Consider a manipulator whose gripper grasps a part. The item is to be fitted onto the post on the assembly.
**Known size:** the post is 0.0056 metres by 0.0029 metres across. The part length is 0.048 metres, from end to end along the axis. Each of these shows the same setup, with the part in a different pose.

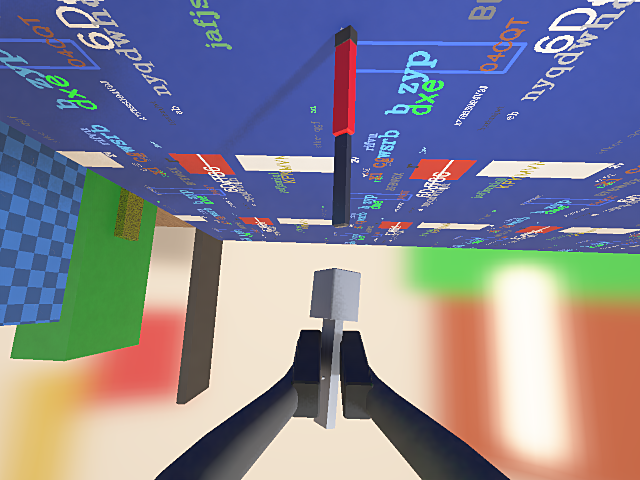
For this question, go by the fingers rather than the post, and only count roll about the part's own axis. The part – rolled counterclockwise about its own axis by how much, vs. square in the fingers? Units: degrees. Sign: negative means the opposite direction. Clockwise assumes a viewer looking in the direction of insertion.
-31

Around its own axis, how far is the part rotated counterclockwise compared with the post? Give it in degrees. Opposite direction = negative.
20

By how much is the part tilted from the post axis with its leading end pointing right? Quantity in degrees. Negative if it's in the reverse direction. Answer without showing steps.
3

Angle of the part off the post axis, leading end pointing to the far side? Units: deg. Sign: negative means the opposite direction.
4

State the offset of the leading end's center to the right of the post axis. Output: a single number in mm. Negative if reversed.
-0.8
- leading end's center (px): (337,271)
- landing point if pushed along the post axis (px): (338,227)
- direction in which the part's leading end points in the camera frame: [0.10, -0.97, 0.24]

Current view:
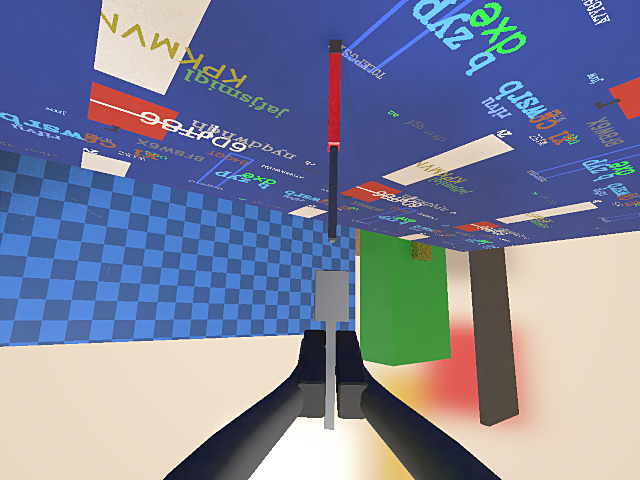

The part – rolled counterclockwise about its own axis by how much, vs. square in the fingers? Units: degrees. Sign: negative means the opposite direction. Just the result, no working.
0

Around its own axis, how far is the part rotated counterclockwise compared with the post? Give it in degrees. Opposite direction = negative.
0

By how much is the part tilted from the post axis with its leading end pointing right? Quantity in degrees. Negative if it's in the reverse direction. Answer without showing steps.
0

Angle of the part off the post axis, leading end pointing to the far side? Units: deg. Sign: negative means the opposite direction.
0

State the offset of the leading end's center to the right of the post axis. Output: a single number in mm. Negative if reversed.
0.0
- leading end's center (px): (331,272)
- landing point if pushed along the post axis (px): (332,241)
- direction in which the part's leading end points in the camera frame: [0.02, -0.98, 0.20]

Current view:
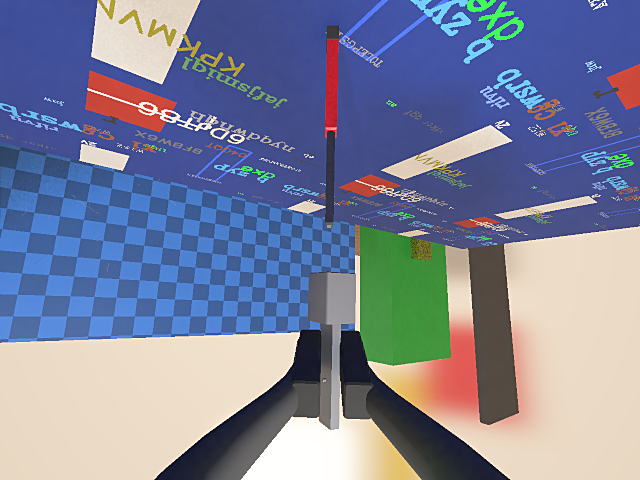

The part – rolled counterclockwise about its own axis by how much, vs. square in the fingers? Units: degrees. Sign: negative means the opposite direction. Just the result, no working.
-28

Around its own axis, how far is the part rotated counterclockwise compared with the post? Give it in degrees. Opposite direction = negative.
-28

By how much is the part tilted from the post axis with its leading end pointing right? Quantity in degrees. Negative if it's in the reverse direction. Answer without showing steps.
0

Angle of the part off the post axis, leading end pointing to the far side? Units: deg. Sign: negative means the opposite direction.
-3

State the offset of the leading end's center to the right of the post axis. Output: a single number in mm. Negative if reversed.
1.2
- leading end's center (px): (331,273)
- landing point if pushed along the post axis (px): (332,226)
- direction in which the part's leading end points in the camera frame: [0.03, -0.99, 0.15]

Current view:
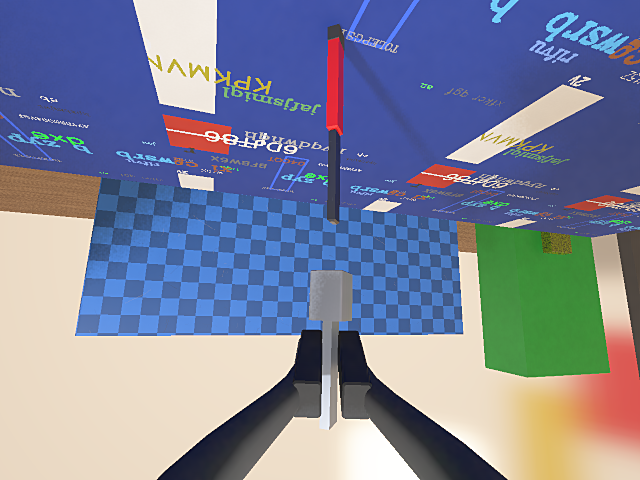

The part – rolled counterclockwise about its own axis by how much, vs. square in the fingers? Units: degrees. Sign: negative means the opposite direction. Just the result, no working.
20

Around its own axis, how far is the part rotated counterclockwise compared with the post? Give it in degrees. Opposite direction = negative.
0

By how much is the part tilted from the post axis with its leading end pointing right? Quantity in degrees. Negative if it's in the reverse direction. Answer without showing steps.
1

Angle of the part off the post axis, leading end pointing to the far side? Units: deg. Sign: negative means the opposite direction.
0

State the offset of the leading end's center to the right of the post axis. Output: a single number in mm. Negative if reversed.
0.0
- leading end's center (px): (332,272)
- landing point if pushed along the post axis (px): (333,223)
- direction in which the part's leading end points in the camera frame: [0.03, -0.98, 0.20]

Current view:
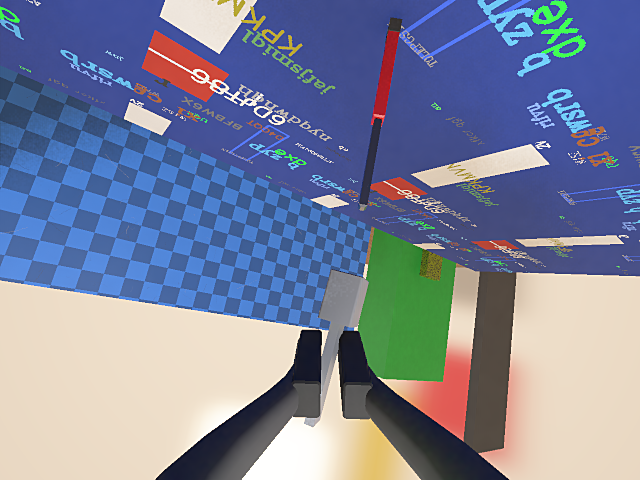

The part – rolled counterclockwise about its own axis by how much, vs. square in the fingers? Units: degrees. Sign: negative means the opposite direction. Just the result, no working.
16

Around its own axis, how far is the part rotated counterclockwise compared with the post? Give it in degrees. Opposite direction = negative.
16

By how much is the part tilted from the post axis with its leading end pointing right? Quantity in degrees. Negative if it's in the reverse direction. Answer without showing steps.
5

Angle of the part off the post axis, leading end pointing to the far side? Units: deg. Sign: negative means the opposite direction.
-2

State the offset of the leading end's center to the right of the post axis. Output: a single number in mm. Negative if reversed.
0.2
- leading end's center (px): (350,275)
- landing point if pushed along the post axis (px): (362,207)
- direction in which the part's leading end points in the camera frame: [0.27, -0.95, 0.15]

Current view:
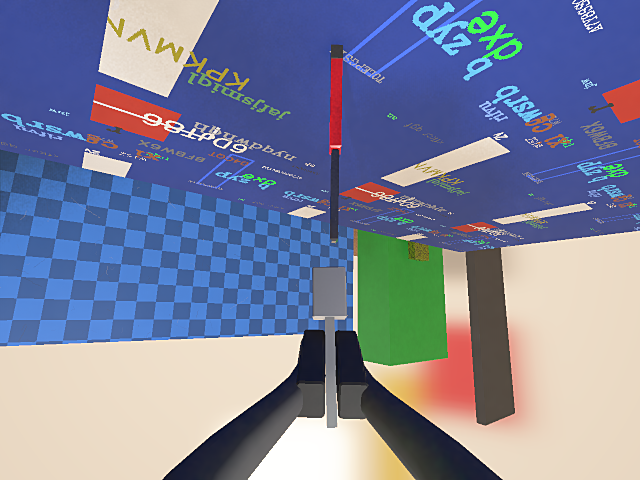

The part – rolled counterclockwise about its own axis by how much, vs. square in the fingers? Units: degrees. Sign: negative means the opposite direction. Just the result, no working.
0

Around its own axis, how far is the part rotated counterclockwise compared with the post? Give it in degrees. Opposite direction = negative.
0

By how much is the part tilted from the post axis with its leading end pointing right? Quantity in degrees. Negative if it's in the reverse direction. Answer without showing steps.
-2

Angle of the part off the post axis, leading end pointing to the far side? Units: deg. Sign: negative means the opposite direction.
7

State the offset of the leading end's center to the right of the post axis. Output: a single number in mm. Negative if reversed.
-1.7
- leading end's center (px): (328,271)
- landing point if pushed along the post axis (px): (328,241)
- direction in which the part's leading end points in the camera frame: [-0.01, -0.95, 0.31]

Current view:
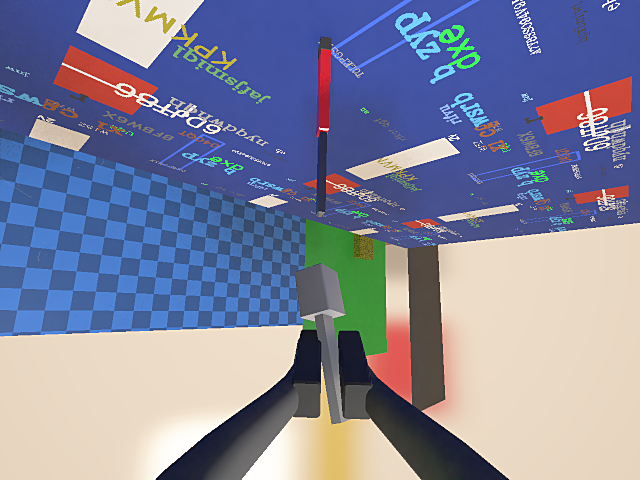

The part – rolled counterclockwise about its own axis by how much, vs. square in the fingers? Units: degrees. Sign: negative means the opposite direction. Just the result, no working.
26

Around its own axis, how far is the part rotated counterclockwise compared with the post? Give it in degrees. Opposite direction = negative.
35

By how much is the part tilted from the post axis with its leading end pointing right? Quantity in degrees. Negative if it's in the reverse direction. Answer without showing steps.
-11

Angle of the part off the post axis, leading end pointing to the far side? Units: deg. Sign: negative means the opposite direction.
14

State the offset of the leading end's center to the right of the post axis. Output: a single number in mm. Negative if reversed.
-1.1
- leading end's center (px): (316,272)
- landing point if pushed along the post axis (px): (317,210)
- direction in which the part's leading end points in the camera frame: [-0.16, -0.89, 0.43]

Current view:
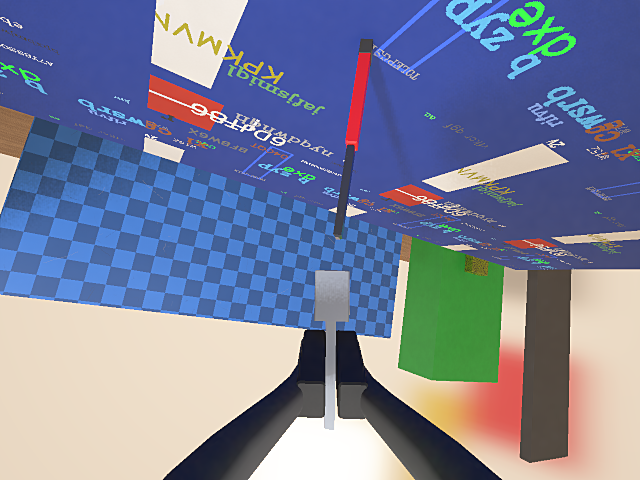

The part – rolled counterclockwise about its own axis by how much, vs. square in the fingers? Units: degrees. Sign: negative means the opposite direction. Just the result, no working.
-1

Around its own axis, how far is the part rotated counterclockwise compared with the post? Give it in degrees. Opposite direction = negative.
-9

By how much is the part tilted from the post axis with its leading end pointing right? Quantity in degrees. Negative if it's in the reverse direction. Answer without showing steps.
-8

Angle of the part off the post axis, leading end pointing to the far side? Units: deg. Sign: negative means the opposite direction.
1

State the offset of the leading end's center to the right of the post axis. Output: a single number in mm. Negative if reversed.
-0.3
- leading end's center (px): (331,272)
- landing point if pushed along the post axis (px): (336,237)
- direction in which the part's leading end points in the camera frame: [0.02, -0.98, 0.20]
